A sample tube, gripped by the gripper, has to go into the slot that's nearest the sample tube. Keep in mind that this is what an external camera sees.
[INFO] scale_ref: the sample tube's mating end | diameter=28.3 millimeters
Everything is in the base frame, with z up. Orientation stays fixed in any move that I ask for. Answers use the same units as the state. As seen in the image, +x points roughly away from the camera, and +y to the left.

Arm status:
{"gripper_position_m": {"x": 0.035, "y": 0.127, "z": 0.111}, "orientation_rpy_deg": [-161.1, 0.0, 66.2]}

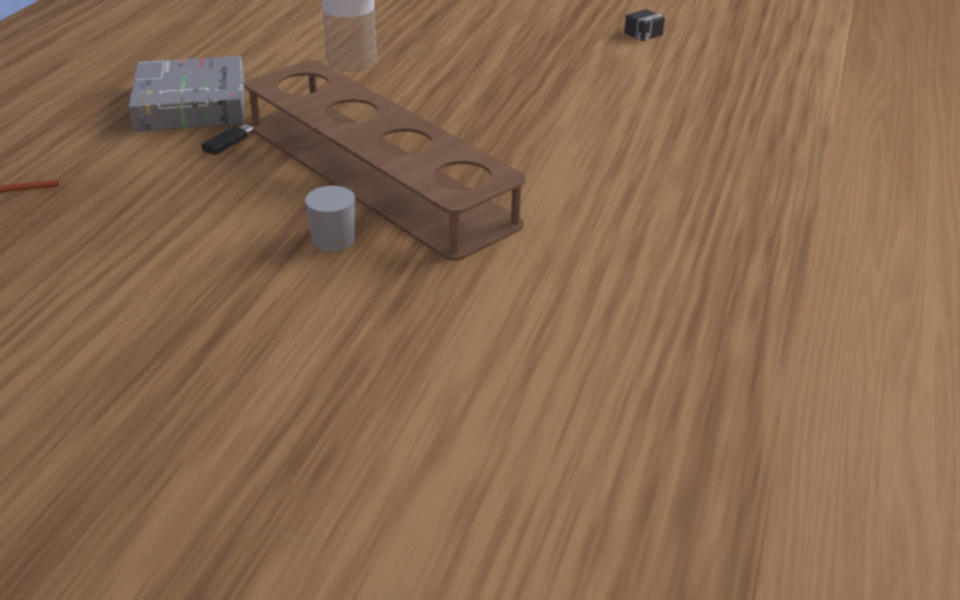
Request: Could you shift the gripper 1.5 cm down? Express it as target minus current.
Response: {"x": 0.000, "y": 0.000, "z": -0.015}
